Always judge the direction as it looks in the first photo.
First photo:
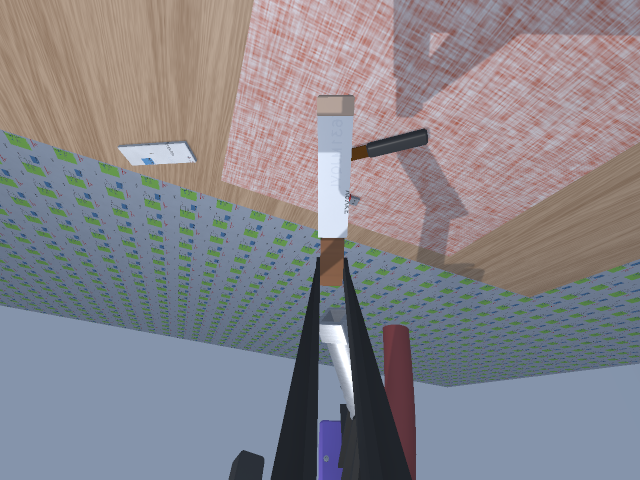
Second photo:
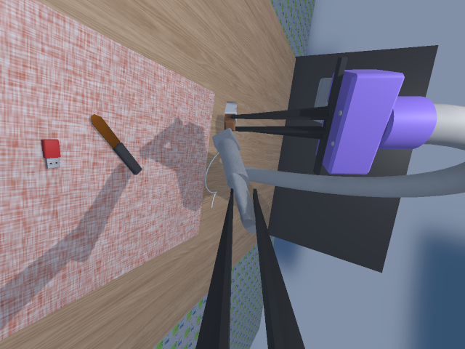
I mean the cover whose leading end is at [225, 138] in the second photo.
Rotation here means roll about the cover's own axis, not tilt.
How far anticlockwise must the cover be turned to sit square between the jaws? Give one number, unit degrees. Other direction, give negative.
24

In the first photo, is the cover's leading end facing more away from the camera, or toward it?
Toward
